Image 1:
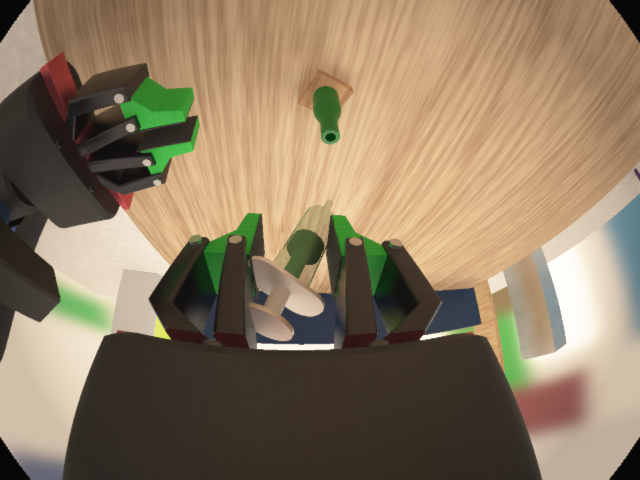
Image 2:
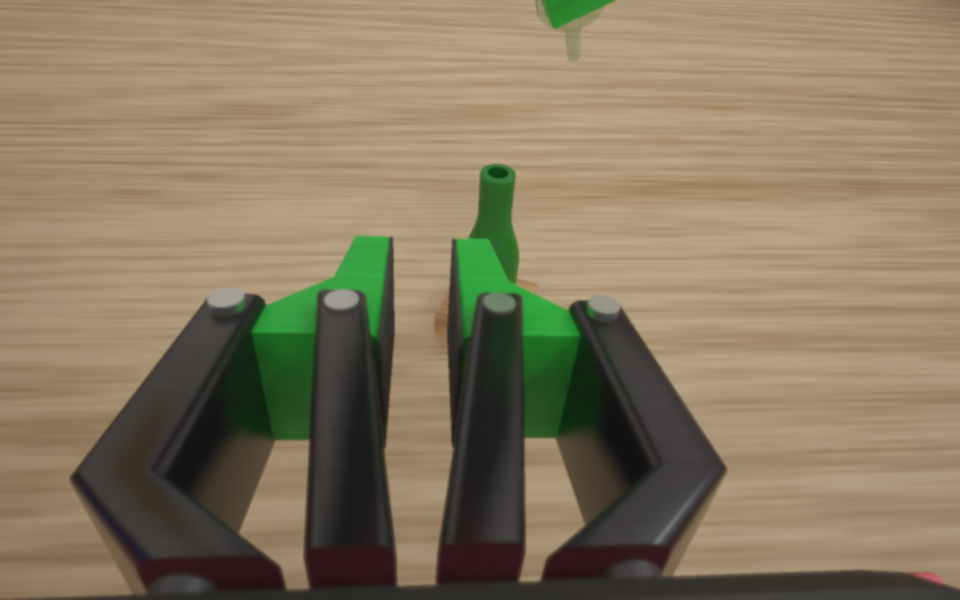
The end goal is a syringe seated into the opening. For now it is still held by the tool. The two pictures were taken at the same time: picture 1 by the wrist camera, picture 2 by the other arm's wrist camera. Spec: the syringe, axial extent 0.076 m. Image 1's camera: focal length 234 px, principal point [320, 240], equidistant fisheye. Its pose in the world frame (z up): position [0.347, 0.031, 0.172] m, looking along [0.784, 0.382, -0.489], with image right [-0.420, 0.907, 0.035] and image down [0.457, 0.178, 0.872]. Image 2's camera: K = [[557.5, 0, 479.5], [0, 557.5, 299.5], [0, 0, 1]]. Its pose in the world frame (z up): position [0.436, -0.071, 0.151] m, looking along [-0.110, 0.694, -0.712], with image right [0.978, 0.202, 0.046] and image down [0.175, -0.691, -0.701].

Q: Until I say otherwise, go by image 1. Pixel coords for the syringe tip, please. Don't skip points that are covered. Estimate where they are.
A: [330, 202]
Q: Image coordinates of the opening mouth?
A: [330, 137]
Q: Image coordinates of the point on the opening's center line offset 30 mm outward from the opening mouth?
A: [334, 172]
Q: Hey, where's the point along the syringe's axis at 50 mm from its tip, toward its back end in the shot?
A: [294, 267]
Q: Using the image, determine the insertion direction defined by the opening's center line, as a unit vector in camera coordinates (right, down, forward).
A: [-0.03, -0.87, 0.49]
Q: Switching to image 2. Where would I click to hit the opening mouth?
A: [498, 172]
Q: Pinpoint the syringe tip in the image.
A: [574, 56]
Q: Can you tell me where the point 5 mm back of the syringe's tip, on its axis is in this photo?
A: [573, 42]
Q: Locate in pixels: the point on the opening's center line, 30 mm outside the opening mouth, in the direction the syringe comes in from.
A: [505, 75]
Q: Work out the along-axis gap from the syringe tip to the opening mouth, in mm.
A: 34.7 mm
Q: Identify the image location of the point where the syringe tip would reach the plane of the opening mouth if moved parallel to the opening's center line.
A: [555, 170]
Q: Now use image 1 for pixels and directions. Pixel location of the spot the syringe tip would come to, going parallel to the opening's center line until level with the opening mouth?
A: [326, 159]
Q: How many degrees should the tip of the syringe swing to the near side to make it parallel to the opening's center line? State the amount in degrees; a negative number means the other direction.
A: 22
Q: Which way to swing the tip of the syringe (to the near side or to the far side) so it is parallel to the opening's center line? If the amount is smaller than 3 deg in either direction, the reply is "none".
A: Near side
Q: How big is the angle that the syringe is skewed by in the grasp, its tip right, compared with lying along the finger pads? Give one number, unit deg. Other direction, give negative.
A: 22
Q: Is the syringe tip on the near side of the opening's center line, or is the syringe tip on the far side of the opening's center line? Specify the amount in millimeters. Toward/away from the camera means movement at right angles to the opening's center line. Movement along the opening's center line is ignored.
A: Far side, 17.4 mm
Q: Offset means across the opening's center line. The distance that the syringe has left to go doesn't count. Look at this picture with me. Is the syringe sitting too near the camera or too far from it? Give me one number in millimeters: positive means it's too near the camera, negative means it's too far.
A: -17.4 mm
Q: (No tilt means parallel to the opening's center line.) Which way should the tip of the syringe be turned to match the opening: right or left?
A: Left
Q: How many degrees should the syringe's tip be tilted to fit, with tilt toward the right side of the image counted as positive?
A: -18°
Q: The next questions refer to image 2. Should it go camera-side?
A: Yes.
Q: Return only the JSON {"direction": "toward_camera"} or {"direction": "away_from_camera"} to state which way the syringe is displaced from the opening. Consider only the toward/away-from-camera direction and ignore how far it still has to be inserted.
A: {"direction": "away_from_camera"}
